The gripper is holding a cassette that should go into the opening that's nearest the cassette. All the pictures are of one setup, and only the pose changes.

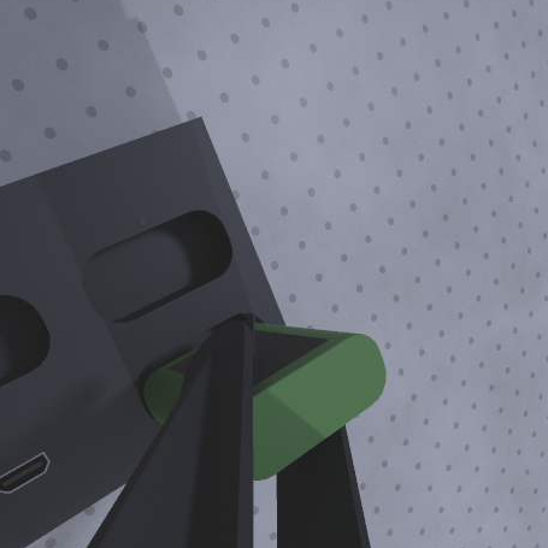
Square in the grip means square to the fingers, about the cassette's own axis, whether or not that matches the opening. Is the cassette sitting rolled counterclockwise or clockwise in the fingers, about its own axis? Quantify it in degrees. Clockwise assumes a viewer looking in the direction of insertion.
27 degrees clockwise
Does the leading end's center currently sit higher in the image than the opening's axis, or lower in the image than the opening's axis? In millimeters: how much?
1.5 mm lower

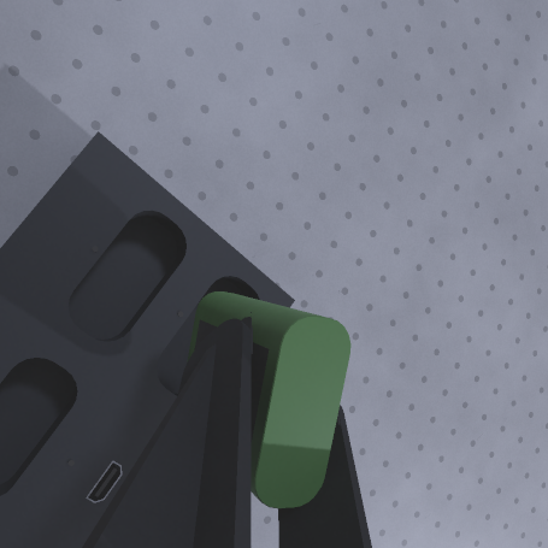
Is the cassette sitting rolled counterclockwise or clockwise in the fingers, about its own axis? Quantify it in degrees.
29 degrees counterclockwise
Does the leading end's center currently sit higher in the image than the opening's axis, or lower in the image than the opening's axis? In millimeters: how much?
8.0 mm lower

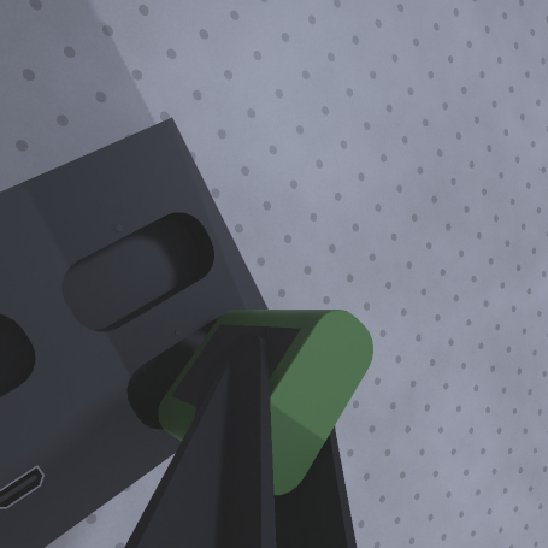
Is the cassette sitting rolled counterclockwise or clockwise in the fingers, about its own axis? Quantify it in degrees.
0 degrees
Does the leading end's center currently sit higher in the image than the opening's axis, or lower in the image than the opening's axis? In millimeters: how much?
0.6 mm lower
